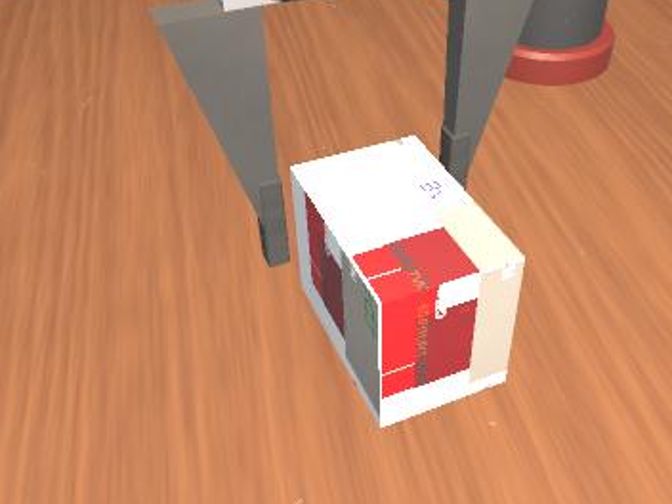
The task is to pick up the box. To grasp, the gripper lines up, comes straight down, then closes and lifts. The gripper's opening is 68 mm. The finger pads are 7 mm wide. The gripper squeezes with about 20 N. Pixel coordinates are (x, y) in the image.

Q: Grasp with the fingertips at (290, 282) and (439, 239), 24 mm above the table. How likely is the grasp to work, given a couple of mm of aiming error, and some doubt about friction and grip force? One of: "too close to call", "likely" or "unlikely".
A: likely
